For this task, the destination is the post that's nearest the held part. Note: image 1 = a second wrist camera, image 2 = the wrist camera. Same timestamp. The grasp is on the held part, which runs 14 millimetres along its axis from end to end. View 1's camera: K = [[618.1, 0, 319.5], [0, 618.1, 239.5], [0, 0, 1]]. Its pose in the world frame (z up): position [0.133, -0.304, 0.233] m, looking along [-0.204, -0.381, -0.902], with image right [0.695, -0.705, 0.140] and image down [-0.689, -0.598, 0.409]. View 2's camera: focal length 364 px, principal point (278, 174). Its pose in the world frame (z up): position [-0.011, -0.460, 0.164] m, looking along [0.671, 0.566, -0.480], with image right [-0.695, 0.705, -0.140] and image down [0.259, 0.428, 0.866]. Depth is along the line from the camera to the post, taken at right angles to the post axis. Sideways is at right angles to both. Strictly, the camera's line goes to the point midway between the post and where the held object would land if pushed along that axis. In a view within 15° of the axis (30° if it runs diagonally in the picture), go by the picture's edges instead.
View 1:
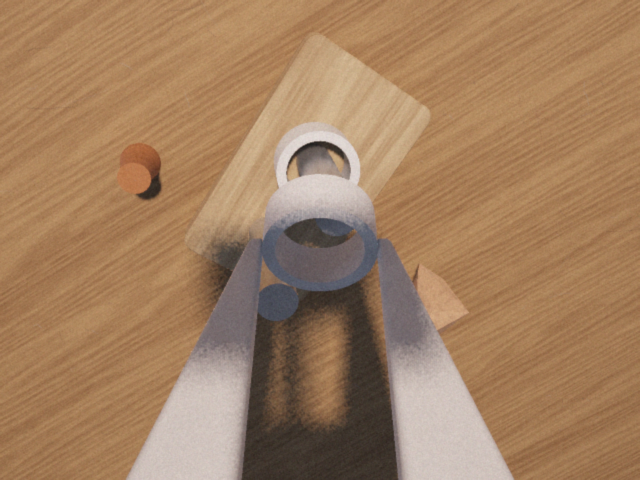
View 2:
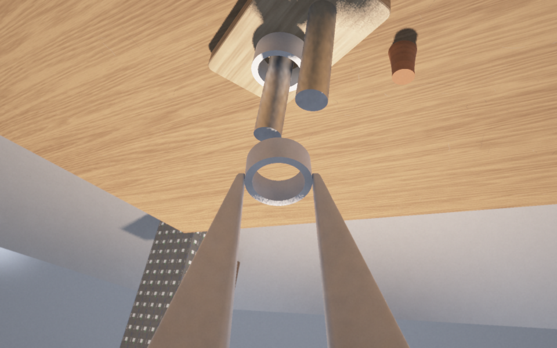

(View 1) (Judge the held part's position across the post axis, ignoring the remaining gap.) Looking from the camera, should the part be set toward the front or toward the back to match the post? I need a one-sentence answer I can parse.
It should be set toward the back.
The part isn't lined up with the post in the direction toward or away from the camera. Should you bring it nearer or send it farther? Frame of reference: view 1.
Farther
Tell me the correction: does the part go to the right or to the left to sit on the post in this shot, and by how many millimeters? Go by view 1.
To the right, 5 millimeters
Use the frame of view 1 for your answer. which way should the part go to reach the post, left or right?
right
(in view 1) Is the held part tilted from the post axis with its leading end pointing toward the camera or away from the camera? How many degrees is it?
Toward, 15°
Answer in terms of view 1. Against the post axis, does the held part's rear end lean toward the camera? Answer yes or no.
No
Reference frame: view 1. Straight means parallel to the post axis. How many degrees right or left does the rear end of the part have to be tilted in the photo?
14° right.
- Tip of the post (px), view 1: (337, 215)
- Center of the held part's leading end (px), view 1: (319, 217)
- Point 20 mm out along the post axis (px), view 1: (350, 243)
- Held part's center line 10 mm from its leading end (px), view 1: (319, 242)
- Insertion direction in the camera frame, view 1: [-0.14, -0.41, 0.90]
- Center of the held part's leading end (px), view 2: (278, 162)
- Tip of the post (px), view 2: (267, 135)
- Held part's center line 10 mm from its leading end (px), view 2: (278, 177)
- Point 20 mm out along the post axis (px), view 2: (260, 171)
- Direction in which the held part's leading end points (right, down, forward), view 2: [0.00, -0.68, 0.73]
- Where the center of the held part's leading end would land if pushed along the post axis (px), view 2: (281, 142)
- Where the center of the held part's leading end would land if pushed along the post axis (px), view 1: (314, 202)
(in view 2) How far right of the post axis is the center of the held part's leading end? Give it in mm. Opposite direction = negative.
7
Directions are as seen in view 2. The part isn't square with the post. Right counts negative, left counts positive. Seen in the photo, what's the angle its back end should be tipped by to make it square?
6°
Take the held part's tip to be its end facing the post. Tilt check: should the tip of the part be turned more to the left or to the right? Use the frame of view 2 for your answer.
right
